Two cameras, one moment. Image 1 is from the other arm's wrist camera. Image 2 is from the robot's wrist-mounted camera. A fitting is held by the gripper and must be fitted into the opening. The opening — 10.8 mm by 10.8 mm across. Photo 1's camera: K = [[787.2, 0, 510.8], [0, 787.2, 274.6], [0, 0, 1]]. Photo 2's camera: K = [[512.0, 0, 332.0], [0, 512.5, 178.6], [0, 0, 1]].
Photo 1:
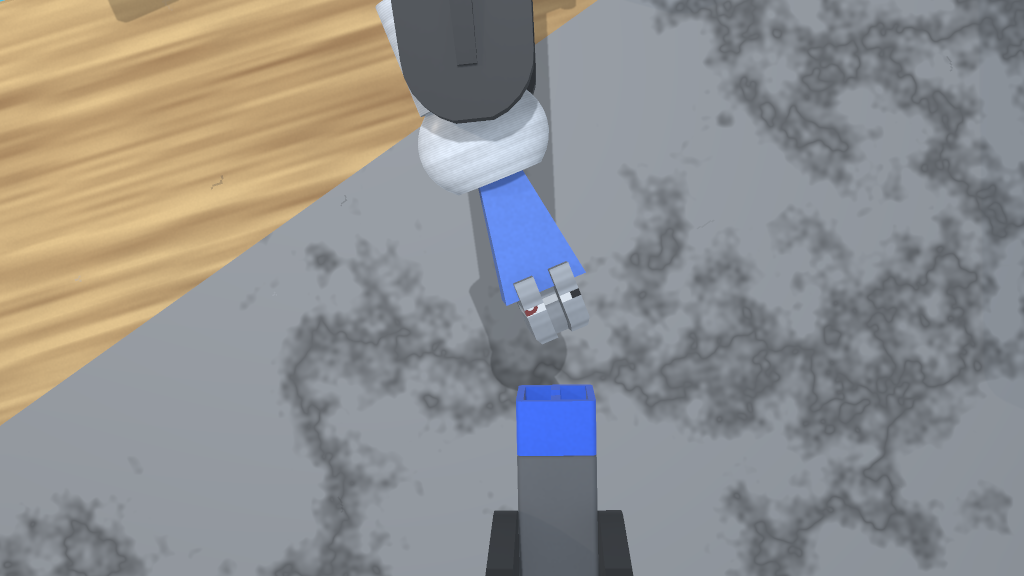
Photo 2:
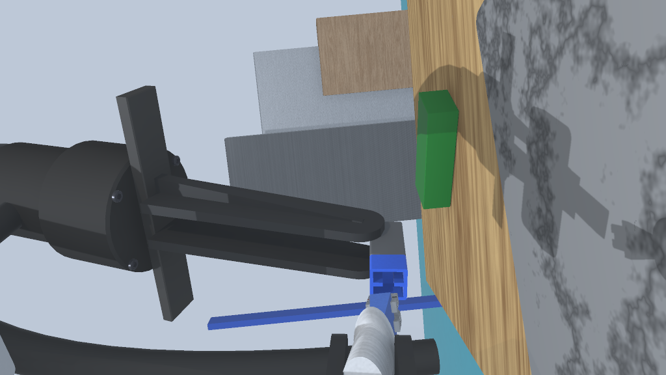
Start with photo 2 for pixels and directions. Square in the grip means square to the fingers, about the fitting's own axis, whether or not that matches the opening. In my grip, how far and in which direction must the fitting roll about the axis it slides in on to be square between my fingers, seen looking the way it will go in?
8° clockwise

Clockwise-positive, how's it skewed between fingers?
-8°

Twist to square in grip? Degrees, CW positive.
+8°

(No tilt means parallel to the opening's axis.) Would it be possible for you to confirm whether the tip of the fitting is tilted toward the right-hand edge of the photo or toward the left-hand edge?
It is tilted toward the right-hand edge.

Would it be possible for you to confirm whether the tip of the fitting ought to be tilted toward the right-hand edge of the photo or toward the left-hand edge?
It ought to be tilted toward the left-hand edge.

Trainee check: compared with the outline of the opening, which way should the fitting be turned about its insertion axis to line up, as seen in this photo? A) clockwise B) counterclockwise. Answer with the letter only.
A

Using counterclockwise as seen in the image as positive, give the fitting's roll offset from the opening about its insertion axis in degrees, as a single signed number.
10

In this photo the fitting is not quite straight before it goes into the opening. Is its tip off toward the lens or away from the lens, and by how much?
Away from the lens, 21°

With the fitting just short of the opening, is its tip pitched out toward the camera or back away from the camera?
Back away from the camera

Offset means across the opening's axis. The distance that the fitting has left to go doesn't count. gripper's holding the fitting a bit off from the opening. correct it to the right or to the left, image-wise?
to the right

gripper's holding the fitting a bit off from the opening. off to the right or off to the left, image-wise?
to the left

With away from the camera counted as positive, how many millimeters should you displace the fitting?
-1.0 mm

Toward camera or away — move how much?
1.0 mm toward the camera.
